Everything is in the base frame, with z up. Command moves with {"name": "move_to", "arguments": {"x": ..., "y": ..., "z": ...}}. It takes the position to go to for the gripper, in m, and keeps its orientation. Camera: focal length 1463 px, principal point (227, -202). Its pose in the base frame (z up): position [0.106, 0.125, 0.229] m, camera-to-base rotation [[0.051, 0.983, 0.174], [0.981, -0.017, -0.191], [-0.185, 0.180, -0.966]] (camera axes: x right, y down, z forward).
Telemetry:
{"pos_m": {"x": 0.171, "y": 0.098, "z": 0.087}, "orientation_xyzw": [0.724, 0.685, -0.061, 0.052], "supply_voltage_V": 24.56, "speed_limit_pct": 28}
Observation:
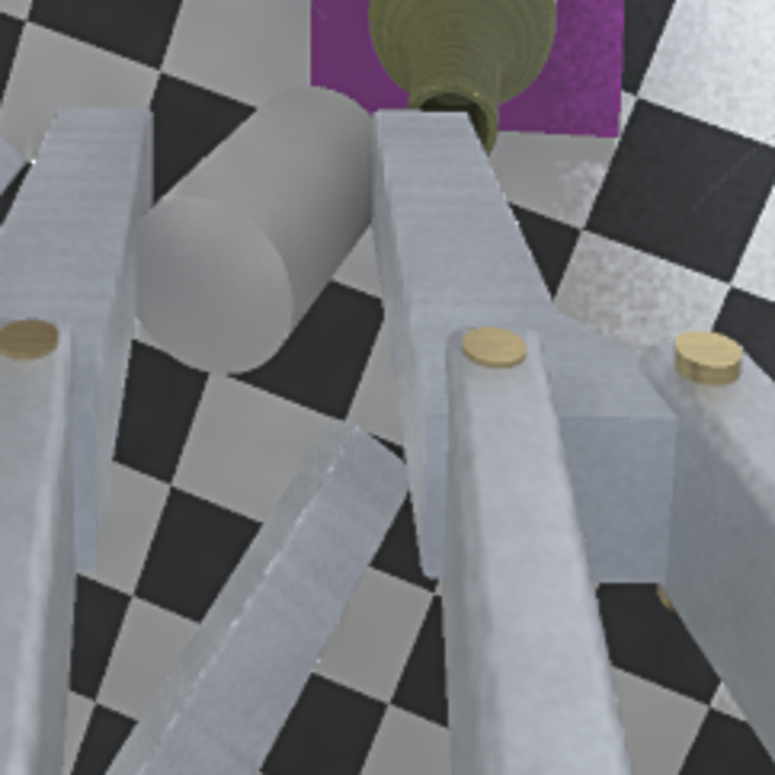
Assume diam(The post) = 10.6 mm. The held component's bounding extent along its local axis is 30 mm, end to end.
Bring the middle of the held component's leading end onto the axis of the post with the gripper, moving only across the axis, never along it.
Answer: {"name": "move_to", "arguments": {"x": 0.172, "y": 0.112, "z": 0.087}}
